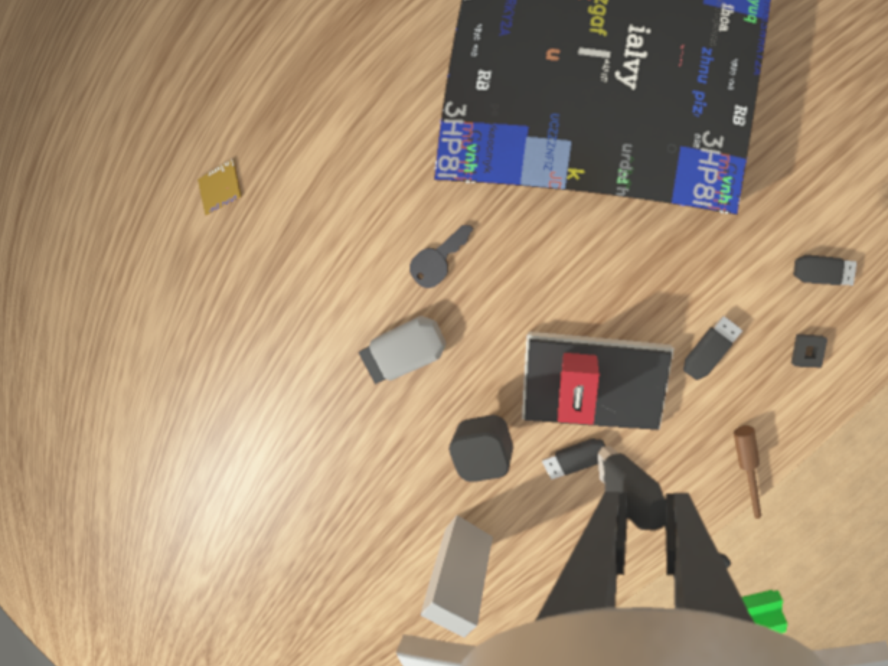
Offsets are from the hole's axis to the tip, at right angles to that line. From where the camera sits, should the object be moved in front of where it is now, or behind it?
behind
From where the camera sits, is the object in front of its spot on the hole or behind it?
in front
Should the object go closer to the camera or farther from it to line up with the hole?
Farther
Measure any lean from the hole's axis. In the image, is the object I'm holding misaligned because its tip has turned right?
No
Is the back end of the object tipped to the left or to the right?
right
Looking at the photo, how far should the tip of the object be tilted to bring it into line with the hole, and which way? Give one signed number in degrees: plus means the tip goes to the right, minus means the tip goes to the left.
20°
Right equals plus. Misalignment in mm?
9.2 mm
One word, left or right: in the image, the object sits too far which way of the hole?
right
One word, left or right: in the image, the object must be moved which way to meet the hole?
left
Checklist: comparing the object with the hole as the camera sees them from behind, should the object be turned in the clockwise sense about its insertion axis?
Yes
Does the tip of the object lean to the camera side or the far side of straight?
It leans to the far side, by 7°.
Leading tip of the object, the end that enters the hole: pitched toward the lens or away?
Away
